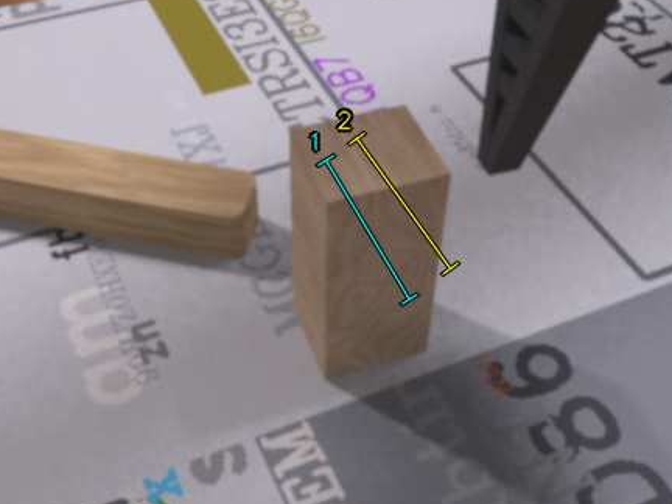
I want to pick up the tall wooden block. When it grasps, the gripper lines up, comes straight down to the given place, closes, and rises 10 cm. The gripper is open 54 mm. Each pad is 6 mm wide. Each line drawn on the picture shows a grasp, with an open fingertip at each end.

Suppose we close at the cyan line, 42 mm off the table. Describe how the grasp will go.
It's held firmly, and lifts cleanly.
